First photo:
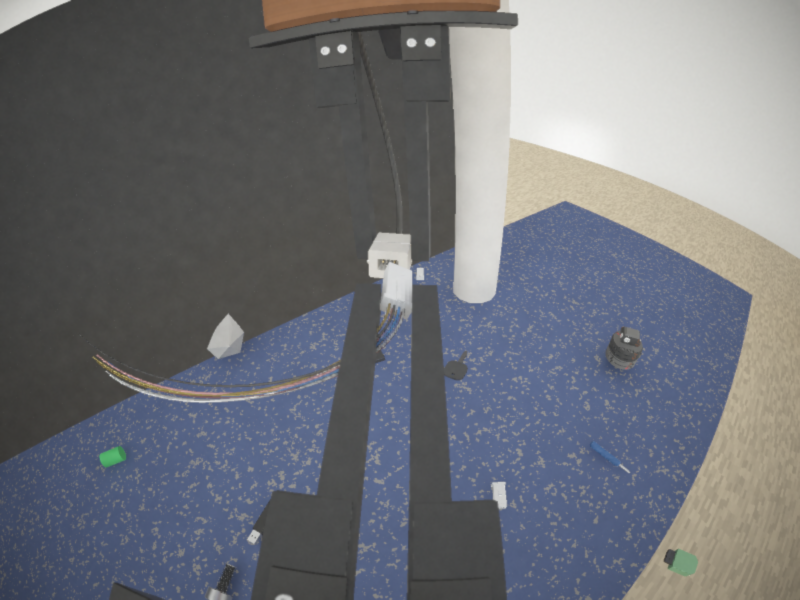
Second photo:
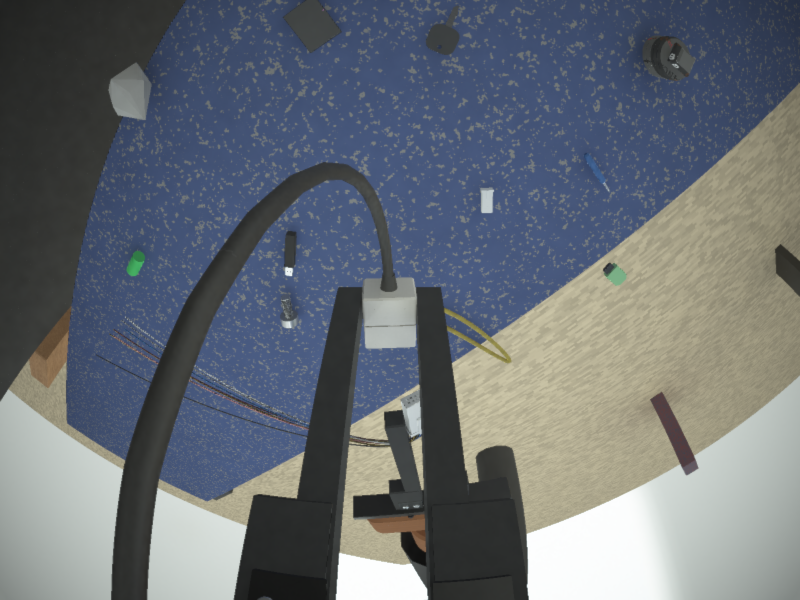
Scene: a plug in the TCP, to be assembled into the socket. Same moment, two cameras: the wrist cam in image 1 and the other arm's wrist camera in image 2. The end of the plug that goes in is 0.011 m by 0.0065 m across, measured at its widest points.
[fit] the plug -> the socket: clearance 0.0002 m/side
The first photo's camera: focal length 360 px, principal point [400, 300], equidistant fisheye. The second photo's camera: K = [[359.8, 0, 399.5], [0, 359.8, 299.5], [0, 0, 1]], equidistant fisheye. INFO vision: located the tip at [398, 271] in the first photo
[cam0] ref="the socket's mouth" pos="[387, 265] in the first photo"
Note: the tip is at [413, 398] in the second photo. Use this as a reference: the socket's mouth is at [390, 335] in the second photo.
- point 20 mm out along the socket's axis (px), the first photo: [380, 284]
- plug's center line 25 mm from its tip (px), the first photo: [395, 308]
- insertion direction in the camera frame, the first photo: [0.16, -0.55, 0.82]
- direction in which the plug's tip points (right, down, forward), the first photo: [0.03, -0.62, 0.78]
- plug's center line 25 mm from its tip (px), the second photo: [418, 426]
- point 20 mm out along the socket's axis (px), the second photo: [391, 368]
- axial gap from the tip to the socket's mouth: 27.4 mm
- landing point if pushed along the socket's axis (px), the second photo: [415, 353]
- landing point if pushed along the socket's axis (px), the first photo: [406, 245]

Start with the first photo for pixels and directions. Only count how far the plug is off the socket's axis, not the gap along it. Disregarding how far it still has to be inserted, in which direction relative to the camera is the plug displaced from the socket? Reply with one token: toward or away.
toward

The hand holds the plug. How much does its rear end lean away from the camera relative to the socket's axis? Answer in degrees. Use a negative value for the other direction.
2

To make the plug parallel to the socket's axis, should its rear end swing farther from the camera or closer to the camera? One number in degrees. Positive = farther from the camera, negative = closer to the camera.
-2

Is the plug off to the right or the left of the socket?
It's off to the right.

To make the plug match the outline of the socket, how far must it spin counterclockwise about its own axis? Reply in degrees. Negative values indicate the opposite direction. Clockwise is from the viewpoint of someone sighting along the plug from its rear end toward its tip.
24

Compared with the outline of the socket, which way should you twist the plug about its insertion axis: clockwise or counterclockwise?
Twist it counterclockwise.

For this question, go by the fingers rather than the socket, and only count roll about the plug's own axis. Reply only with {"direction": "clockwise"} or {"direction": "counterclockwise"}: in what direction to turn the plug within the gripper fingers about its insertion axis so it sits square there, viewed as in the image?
{"direction": "counterclockwise"}

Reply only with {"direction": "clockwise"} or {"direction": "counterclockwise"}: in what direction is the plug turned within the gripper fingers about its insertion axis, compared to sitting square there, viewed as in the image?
{"direction": "clockwise"}

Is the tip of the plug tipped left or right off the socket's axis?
left

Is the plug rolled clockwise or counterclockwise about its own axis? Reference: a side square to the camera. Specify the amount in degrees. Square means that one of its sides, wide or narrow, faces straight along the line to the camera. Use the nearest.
clockwise, 21 degrees

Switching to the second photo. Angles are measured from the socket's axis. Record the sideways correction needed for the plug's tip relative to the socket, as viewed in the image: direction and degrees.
Right, 7°

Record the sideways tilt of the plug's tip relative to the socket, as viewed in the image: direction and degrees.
Left, 7°
